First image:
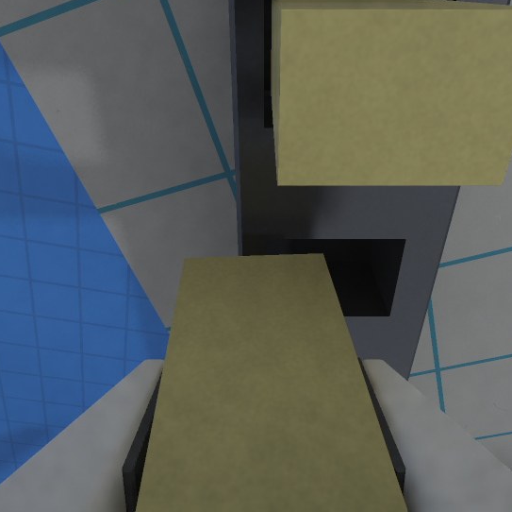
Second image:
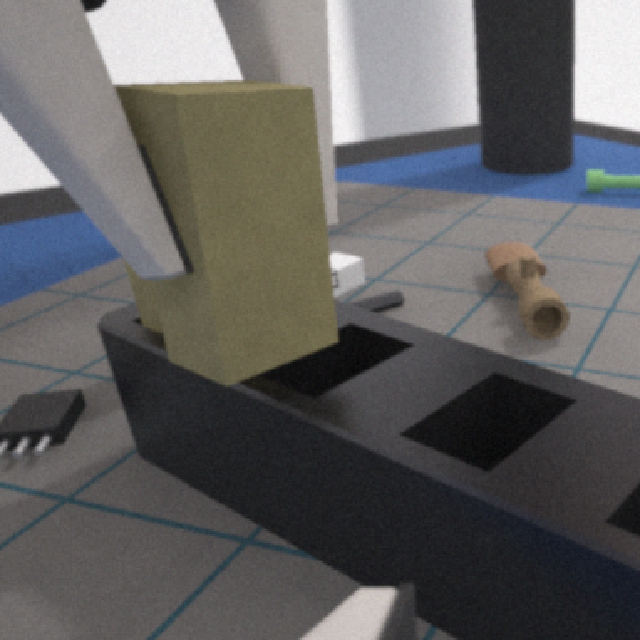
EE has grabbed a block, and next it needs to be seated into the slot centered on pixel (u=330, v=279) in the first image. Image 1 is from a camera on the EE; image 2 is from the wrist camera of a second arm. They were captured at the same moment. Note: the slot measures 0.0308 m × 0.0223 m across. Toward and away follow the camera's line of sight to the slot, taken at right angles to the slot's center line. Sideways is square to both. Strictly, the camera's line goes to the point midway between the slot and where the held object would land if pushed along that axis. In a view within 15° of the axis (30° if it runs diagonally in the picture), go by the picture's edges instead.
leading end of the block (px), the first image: (254, 293)
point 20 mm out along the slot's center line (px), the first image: (345, 345)
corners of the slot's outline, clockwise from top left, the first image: (263, 238), (406, 238), (389, 316), (263, 316)
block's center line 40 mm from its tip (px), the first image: (267, 493)
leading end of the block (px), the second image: (257, 351)
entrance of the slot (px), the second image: (334, 357)
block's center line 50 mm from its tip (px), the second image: (219, 102)
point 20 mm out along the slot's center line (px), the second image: (322, 277)
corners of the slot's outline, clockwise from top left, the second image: (247, 370), (350, 323), (415, 345), (314, 398)
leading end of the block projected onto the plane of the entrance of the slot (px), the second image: (264, 384)
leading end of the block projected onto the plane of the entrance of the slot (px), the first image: (255, 270)
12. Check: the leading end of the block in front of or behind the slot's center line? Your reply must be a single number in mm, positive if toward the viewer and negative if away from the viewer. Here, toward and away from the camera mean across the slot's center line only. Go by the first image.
5
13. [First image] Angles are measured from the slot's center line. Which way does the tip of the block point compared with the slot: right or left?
Left
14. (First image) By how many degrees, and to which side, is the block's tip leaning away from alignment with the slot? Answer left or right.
3 degrees, left
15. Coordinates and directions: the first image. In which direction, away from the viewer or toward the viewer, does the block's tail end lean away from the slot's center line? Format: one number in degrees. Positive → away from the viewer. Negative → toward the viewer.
0
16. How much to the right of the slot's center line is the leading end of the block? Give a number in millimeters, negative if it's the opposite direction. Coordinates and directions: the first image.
-17
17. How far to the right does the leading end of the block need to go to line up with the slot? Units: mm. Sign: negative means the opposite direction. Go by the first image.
17
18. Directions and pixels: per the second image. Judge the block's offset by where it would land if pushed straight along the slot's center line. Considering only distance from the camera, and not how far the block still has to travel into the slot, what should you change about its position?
Move it farther from the camera
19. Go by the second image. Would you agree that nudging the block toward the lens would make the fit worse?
Yes
